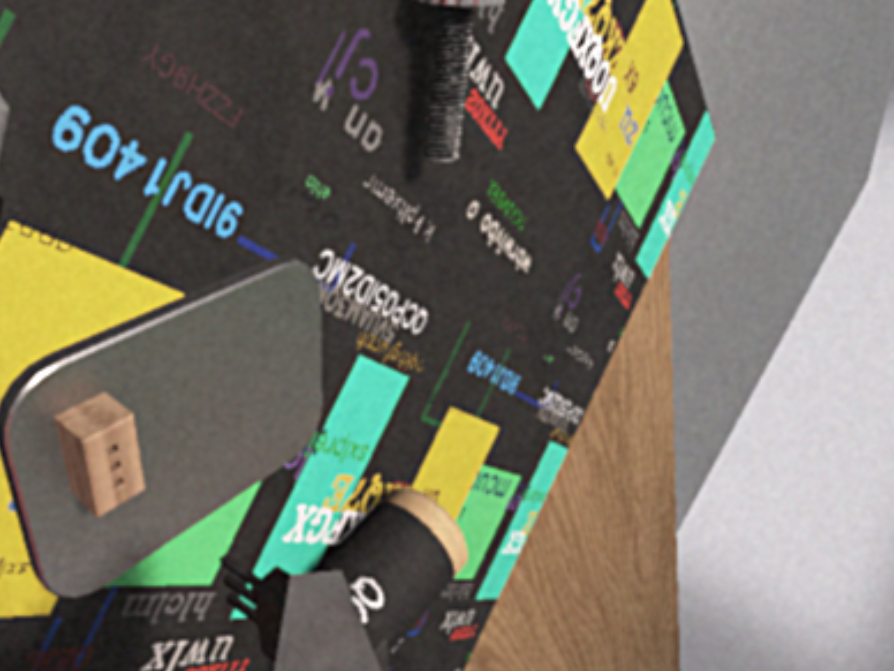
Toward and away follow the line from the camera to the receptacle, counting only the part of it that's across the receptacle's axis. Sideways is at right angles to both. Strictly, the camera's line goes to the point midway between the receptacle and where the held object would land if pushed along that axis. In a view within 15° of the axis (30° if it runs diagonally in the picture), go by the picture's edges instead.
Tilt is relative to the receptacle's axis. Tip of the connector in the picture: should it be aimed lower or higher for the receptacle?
higher
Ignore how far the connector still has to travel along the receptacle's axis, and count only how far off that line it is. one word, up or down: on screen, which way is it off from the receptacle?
down
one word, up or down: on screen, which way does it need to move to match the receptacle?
up
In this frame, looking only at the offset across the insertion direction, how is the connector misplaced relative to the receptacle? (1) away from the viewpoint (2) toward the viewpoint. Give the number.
2
